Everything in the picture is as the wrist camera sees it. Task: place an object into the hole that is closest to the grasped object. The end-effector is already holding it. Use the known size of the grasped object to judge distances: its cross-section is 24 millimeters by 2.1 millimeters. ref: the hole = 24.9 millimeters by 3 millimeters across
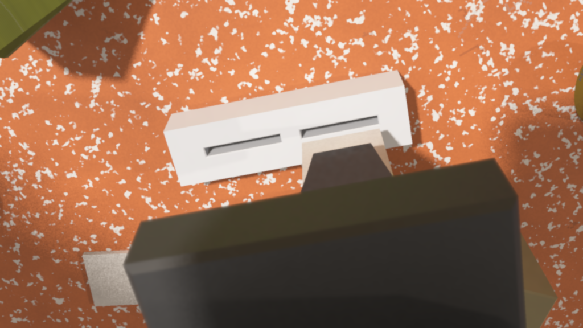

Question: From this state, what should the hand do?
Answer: It's lined up and straight, so push it straight in.
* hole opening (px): (339, 127)
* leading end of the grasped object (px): (341, 138)
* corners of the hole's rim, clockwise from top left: (299, 130), (377, 115), (379, 124), (301, 139)
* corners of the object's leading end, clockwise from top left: (301, 142), (379, 128), (380, 134), (303, 148)
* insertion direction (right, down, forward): [0.00, -0.44, 0.90]
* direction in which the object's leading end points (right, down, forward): [0.00, -0.44, 0.90]
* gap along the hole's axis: 8 mm
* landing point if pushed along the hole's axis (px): (339, 127)
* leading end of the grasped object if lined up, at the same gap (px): (341, 138)
